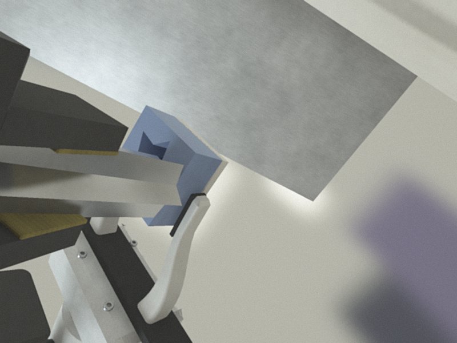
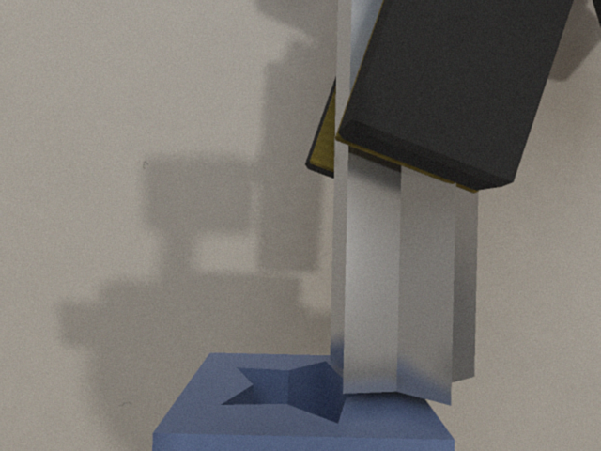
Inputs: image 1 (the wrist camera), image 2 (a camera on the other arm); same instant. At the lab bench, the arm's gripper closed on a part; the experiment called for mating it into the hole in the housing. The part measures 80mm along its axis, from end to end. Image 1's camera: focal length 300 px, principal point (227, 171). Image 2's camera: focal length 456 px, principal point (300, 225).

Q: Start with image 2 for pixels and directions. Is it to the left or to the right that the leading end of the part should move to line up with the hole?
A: left

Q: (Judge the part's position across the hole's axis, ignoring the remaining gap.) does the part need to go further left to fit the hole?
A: yes

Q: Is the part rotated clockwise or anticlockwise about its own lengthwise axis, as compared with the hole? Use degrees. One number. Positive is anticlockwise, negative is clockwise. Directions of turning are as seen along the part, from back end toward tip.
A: 4

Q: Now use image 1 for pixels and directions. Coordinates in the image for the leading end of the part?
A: (162, 186)

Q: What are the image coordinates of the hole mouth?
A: (147, 163)

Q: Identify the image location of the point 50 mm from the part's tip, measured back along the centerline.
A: (19, 168)

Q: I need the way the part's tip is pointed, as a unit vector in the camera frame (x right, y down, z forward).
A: [0.55, 0.13, 0.83]

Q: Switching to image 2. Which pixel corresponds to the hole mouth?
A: (302, 385)

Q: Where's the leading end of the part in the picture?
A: (398, 376)

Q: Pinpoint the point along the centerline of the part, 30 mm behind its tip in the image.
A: (402, 195)

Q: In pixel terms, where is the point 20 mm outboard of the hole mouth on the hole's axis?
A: (305, 265)

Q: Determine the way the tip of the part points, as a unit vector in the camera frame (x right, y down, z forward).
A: [-0.02, 1.00, 0.00]

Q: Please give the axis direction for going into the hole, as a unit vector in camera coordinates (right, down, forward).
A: [-0.02, 1.00, 0.00]

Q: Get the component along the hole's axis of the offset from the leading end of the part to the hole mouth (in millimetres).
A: 2.0 mm

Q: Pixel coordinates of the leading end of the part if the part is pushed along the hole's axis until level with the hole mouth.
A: (398, 388)

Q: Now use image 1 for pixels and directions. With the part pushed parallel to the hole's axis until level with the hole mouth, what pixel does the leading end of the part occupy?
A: (166, 186)
